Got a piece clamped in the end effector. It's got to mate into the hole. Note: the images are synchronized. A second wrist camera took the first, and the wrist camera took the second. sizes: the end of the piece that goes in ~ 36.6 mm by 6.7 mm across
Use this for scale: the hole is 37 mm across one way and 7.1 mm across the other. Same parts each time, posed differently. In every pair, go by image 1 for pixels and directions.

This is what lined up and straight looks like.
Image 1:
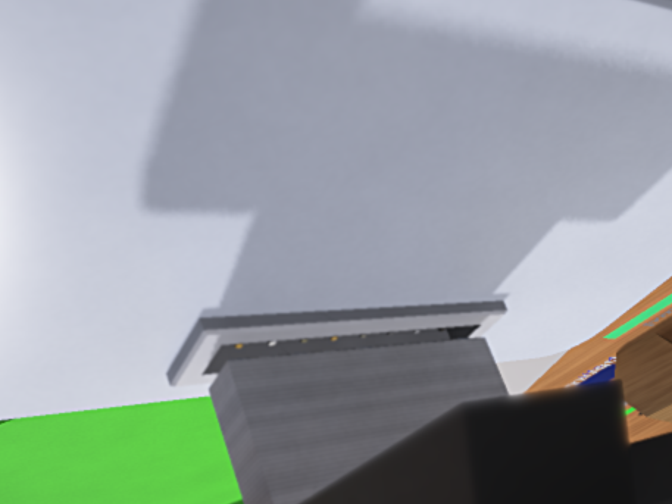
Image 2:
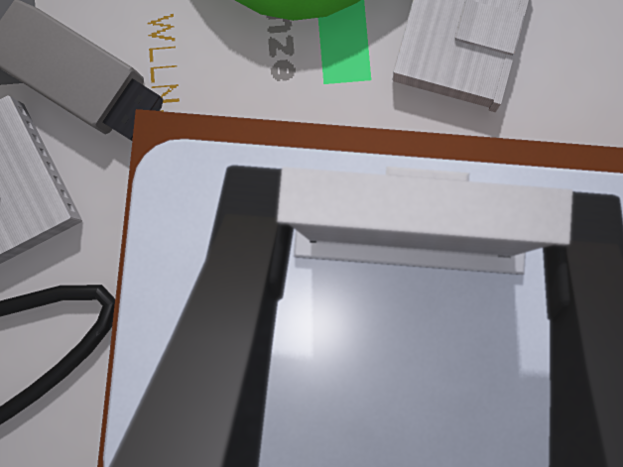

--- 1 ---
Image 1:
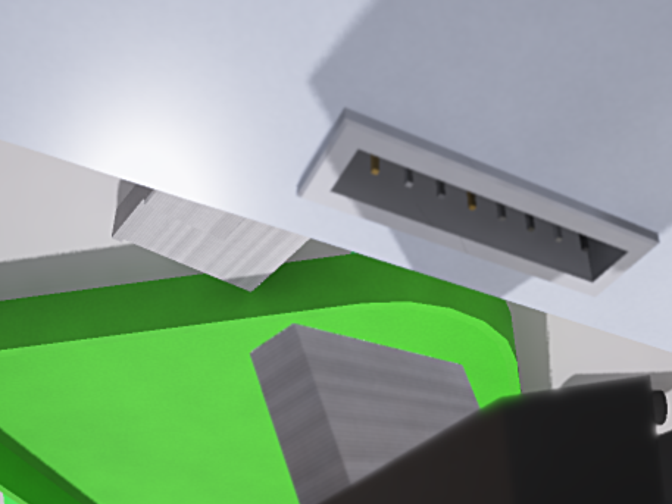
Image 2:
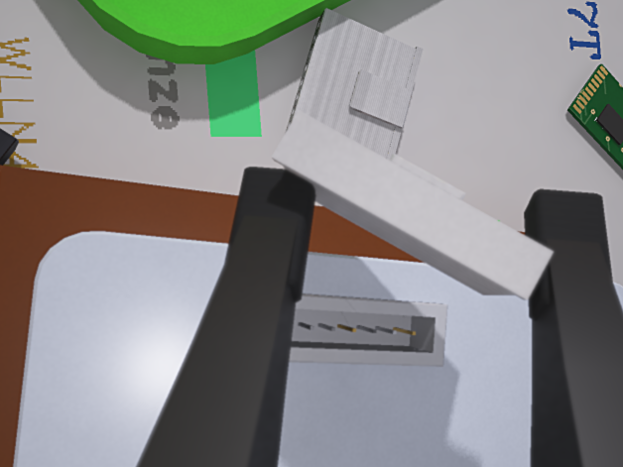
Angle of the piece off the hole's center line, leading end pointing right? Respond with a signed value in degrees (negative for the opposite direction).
-17

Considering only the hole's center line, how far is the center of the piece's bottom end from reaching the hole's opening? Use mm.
9 mm
